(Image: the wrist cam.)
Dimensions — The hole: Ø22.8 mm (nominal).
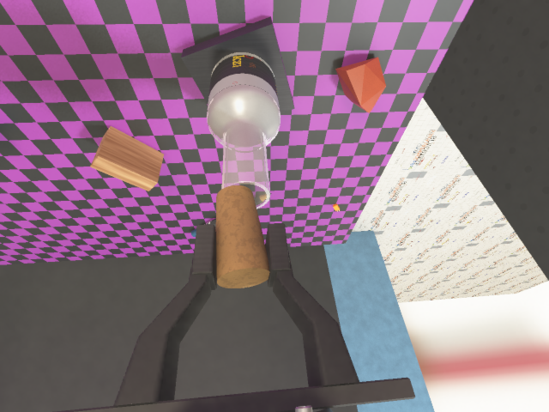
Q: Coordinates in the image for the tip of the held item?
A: (234,196)
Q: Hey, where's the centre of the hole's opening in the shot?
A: (246,197)
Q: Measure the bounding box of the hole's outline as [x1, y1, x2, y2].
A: [225, 184, 266, 209]
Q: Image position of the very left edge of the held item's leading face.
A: (216,198)
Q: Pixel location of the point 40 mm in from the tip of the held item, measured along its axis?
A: (243,266)
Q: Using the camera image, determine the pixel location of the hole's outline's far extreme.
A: (245,209)
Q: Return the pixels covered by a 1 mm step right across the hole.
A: 1.8
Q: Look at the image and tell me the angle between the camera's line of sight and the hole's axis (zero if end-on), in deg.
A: 53°
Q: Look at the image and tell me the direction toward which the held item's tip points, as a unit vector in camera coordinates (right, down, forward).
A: [-0.18, -0.81, 0.56]
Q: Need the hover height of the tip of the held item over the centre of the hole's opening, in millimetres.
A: 1.1 mm
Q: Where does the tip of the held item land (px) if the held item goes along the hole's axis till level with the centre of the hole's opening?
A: (234,195)
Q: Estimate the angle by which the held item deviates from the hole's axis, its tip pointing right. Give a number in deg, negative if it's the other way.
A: -6
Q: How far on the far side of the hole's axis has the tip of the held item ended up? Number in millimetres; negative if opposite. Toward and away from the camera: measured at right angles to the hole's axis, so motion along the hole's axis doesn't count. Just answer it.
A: -1.8
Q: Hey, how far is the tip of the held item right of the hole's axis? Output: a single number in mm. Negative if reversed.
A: -6.0
